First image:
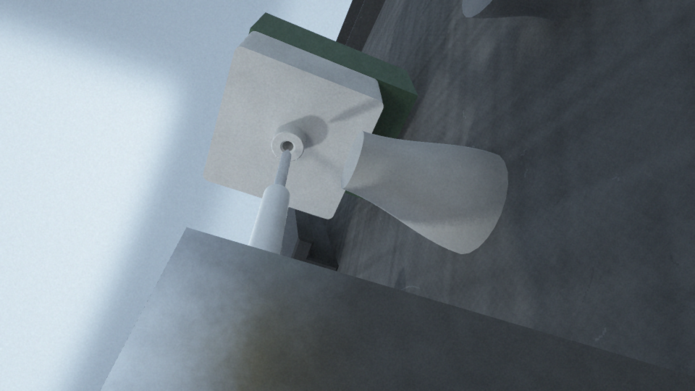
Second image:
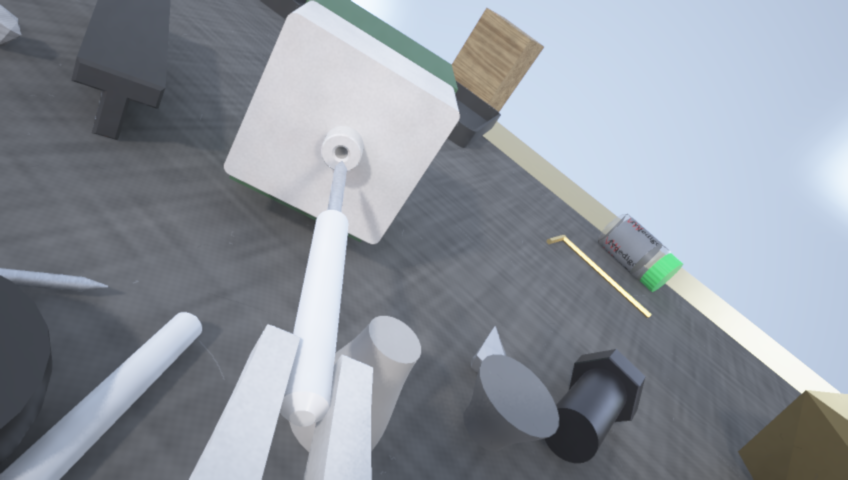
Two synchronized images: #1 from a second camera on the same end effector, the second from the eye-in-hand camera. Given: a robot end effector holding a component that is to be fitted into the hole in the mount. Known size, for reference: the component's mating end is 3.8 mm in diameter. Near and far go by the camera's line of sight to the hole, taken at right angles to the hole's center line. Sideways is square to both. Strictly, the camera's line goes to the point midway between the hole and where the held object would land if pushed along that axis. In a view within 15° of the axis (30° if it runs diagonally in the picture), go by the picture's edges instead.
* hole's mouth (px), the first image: (287, 147)
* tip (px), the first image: (287, 150)
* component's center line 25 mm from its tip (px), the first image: (281, 178)
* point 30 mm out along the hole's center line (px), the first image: (277, 185)
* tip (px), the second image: (341, 161)
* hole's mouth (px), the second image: (341, 153)
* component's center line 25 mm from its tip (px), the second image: (336, 199)
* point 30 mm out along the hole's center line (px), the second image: (326, 195)
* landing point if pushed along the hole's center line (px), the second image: (343, 155)
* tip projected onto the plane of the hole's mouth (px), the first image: (289, 145)

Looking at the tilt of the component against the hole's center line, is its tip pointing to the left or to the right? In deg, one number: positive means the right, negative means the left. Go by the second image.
-4

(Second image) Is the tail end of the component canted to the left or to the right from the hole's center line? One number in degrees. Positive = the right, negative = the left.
4

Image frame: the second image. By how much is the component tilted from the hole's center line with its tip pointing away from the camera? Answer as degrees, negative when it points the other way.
-1

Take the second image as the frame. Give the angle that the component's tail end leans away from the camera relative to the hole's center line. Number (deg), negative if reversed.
1

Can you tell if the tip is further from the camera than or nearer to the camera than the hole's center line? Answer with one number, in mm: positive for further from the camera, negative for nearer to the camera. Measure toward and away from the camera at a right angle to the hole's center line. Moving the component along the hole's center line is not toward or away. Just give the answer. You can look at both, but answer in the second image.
0

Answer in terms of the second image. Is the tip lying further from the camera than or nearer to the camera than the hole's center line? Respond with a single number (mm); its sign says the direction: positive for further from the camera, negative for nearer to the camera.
0

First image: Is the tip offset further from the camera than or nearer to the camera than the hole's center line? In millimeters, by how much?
1 mm nearer

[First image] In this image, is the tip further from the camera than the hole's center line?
no
